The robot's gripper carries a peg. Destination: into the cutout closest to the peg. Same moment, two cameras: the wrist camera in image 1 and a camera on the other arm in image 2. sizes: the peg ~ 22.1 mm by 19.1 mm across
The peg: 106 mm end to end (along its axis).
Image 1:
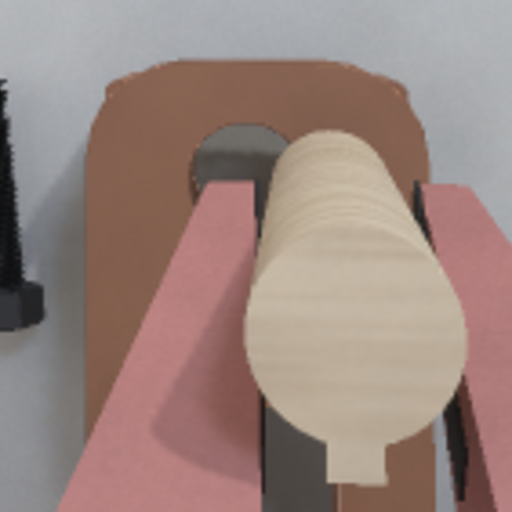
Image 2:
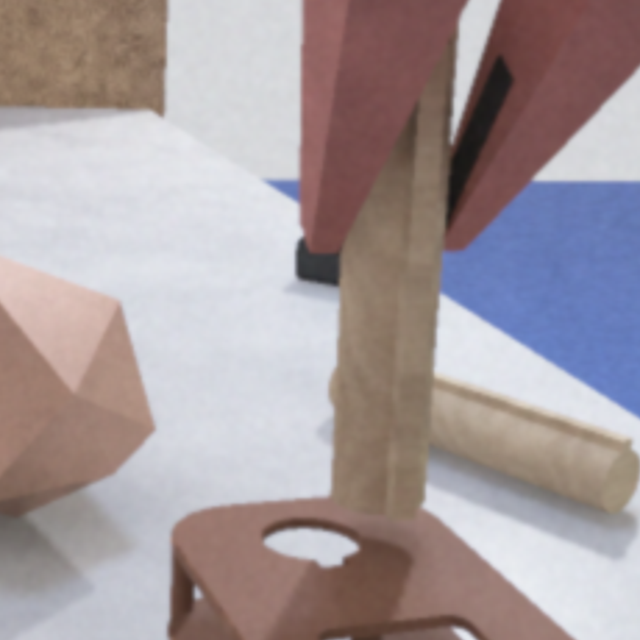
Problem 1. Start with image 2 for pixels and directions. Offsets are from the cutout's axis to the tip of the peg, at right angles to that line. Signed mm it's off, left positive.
-12.5 mm
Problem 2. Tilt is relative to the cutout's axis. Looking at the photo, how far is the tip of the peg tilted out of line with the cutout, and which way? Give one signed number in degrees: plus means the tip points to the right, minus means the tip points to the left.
2°
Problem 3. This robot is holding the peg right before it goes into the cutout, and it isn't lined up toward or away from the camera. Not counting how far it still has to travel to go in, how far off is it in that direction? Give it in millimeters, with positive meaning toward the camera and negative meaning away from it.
-5.5 mm
